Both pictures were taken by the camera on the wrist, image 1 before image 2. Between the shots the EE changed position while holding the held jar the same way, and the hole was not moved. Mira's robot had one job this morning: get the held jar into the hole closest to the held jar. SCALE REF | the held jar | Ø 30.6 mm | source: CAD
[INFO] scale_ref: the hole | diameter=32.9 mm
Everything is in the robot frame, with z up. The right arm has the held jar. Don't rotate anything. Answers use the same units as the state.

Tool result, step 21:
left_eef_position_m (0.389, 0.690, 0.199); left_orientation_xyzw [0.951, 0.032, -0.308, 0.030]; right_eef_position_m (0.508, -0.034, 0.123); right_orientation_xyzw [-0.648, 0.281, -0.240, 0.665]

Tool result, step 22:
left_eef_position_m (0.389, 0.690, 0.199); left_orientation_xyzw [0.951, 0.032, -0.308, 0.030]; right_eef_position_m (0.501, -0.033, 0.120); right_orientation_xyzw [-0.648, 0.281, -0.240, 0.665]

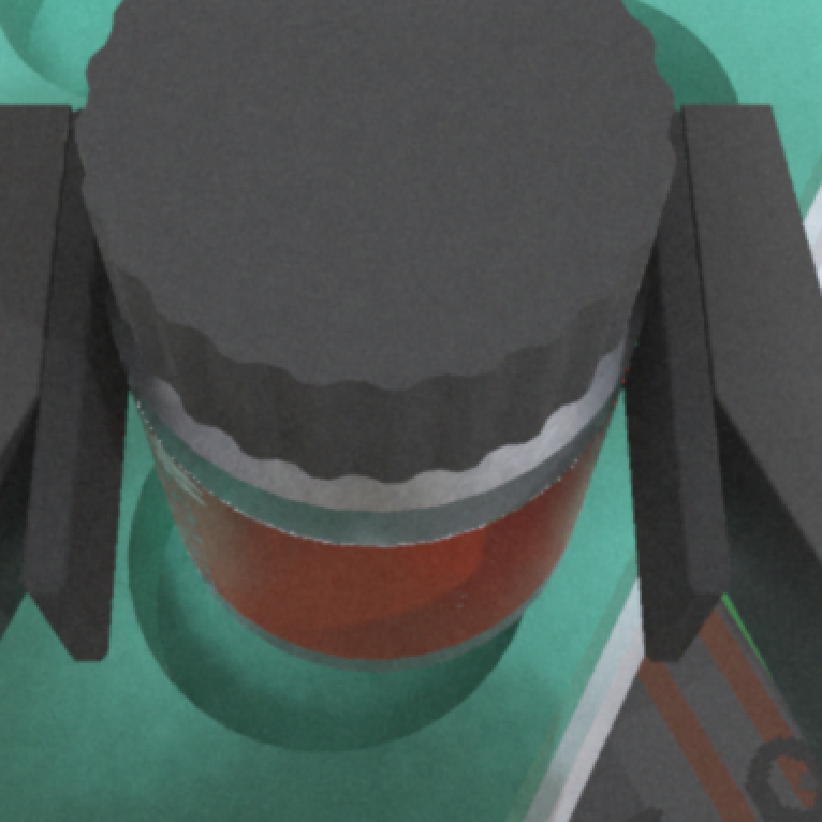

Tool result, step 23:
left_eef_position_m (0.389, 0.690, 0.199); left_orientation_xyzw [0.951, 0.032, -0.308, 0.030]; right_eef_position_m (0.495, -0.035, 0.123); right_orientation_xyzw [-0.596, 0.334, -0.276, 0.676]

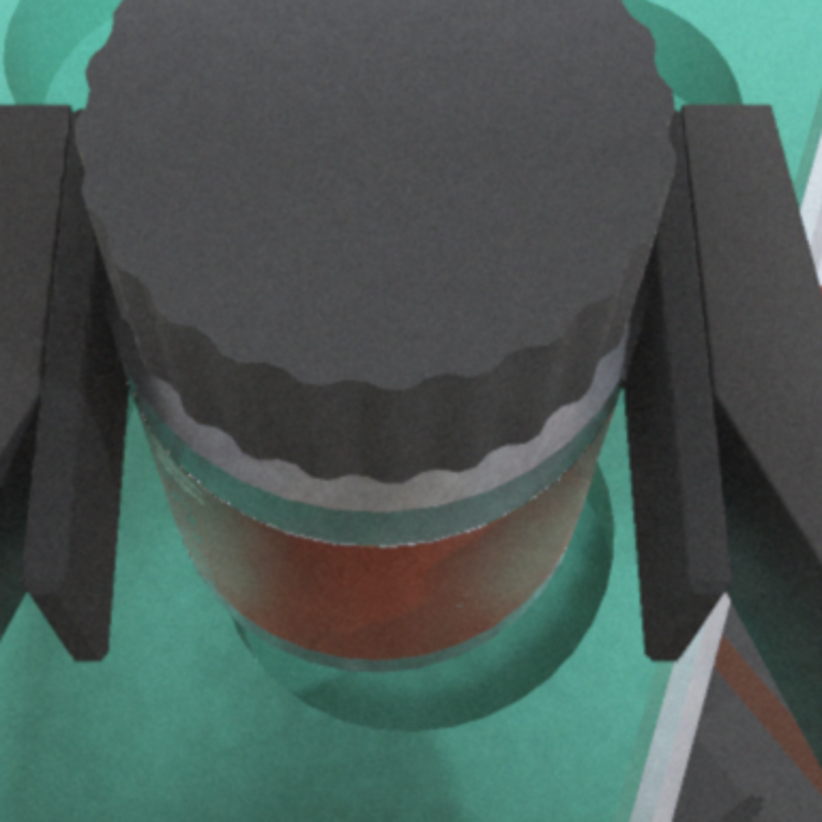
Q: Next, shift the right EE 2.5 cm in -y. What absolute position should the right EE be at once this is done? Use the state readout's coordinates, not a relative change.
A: (0.495, -0.060, 0.123)
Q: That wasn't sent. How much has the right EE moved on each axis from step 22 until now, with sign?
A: (-0.006, -0.002, 0.003)
